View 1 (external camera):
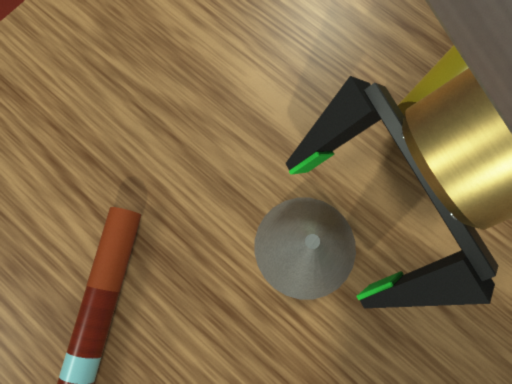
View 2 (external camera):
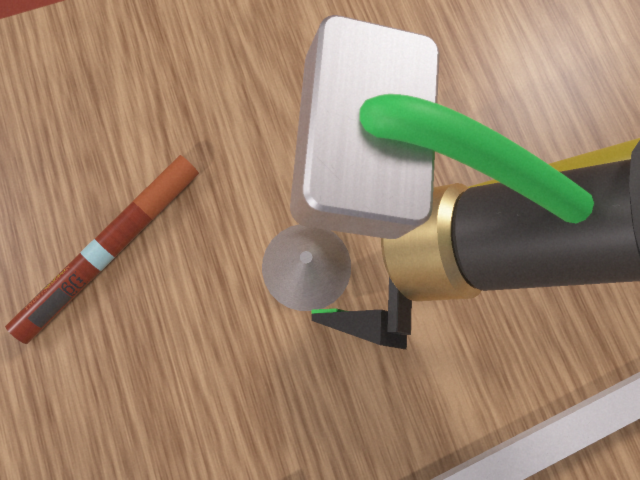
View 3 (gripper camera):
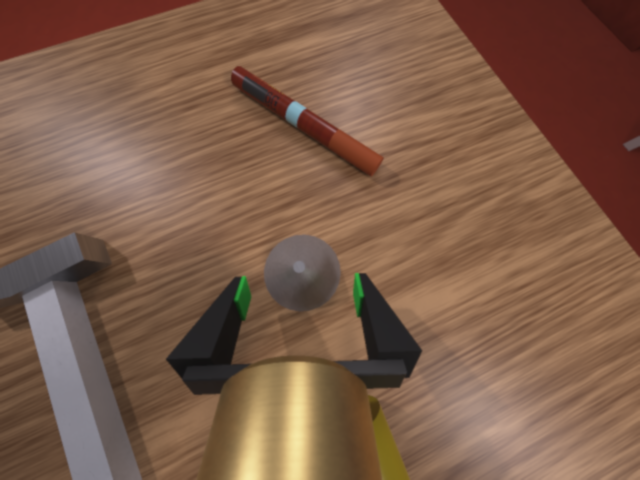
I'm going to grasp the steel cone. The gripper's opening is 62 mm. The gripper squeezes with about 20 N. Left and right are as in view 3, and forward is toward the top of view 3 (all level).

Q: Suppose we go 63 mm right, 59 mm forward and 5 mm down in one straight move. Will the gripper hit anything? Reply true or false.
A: true
